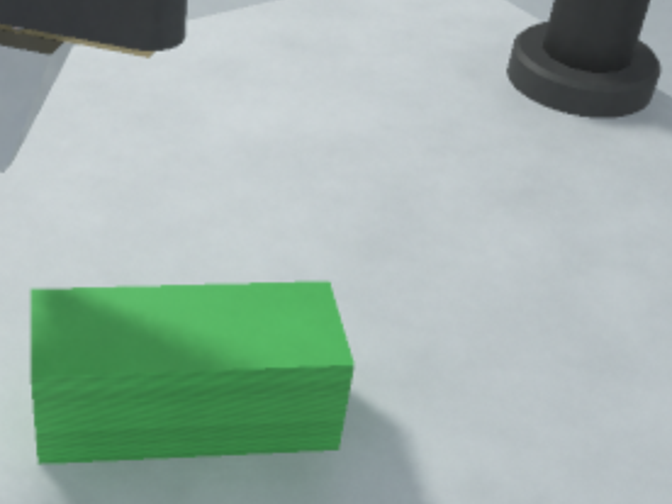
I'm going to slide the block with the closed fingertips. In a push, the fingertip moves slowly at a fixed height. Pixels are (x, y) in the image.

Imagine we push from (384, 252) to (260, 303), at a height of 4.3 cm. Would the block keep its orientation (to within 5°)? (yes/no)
no
